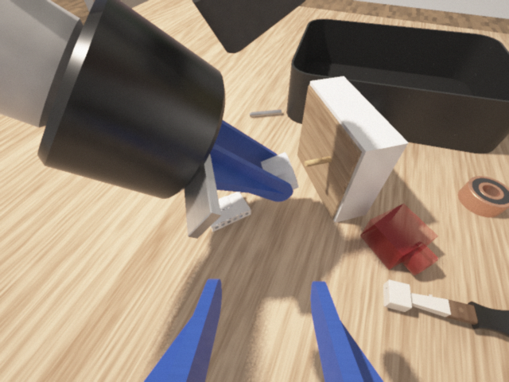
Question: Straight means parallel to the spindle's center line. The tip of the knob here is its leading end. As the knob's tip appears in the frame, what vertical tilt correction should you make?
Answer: Tip tilted down
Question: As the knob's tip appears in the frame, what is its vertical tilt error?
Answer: Tip tilted up
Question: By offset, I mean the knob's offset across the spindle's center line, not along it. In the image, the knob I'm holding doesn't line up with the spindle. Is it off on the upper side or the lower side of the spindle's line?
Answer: lower
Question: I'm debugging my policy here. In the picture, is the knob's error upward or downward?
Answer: Downward
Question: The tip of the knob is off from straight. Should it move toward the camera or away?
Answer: away
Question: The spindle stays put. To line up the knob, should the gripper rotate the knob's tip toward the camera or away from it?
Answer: Rotate the tip 14° away from the camera.
